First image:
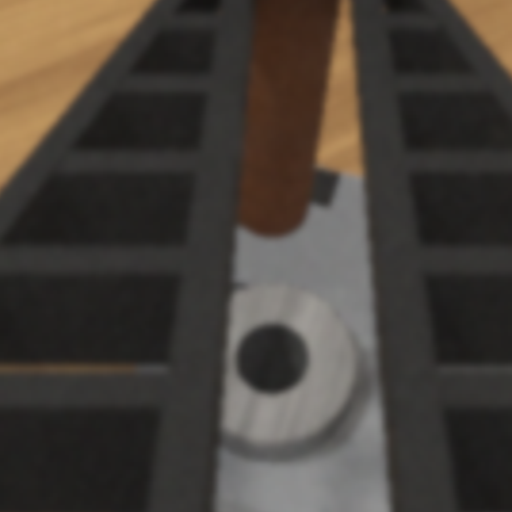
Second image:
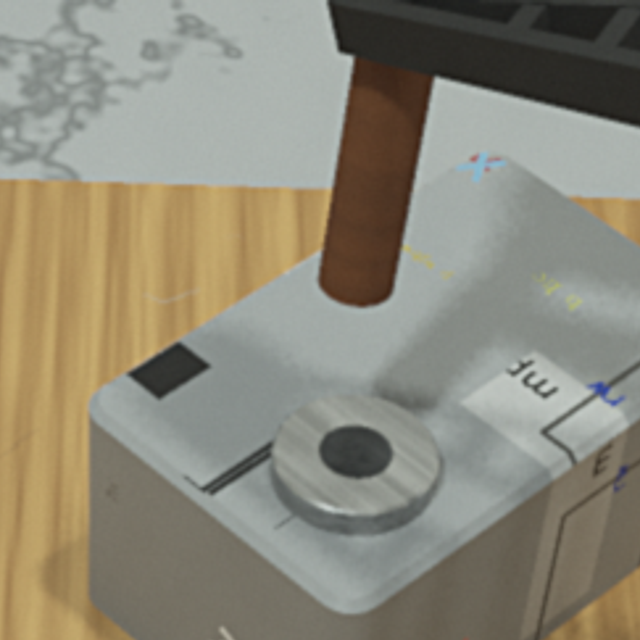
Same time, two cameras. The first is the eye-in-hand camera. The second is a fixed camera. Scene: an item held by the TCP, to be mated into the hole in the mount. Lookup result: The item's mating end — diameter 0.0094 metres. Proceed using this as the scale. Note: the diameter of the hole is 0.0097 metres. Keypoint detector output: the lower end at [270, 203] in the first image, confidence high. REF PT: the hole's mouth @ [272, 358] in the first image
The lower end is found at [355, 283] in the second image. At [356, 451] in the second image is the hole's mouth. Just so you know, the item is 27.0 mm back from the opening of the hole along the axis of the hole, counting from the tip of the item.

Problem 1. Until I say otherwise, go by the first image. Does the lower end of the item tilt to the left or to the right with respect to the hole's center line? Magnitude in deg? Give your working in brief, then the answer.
Lower end at [270, 203]
30 mm back along its center line: [293, 27]
If it were straight, that would be at [266, 22]
The difference has a component of 26.7 px to the right
At about 9.24 px/mm, that's 26.7 / 9.24 = 2.9 mm
Its back end leans asin(2.9 / 30) = 6° that way, so its lower end points to the left
Final answer: Left, 6 deg
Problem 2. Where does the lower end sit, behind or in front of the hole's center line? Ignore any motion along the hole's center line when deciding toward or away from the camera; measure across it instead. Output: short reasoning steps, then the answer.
The first image: lower end at [270, 203], hole at [272, 358]
The second image: lower end at [355, 283], hole at [356, 451]
Let g be the gap along the axis, d the offset away from the first image's camera, and s the offset to the right in the first image
s ≈ 0.1 mm
In the first image it looks 16.5 mm out along the axis: 0.52 g + 0.85 d = 16.5
In the second image it looks -2.5 mm across the axis (right is positive): -0.94 d + 0.34 s = -2.5
Solving: g = 27.3 mm, d = 2.7 mm
Final answer: Behind
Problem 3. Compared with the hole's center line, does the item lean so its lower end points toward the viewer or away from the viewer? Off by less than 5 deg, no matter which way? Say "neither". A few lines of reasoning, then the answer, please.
If it were straight, the item would be seen about 37° from end-on
It's seen about 37° from end-on
Its back end leans 37 - 37 = 0°
Final answer: neither
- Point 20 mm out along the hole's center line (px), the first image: [270, 260]
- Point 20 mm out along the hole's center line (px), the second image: [370, 335]
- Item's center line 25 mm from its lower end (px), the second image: [387, 103]
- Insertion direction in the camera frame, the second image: [-0.04, 0.56, 0.83]
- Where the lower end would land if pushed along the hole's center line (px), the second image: [337, 443]
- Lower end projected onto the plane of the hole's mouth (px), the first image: [272, 338]
